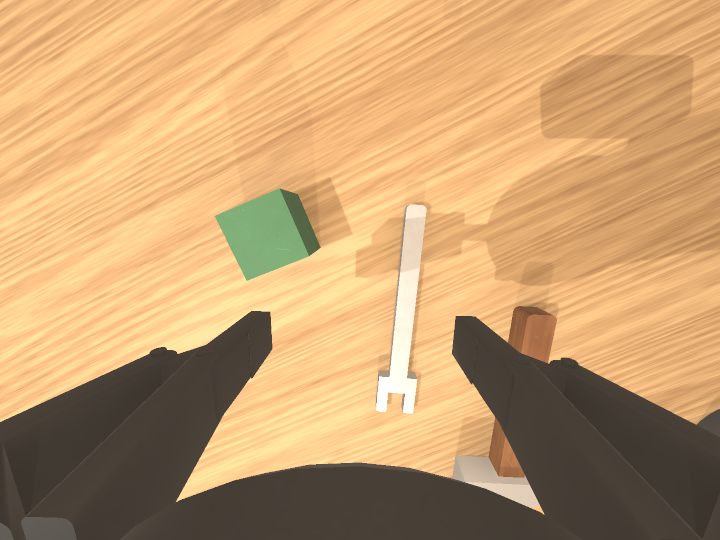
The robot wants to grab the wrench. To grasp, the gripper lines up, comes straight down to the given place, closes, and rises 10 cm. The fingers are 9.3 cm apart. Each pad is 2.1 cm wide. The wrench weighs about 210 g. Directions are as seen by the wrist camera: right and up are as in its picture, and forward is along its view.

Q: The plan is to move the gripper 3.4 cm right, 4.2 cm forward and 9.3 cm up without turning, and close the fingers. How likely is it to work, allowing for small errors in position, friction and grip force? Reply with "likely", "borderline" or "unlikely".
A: unlikely

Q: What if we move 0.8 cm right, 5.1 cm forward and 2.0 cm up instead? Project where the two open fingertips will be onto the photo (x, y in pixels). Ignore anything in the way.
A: (307, 285) and (439, 288)

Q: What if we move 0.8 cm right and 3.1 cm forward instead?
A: (301, 319) and (449, 322)

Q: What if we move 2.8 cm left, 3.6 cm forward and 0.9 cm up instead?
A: (247, 303) and (390, 307)

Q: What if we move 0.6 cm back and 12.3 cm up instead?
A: (267, 83) and (457, 85)
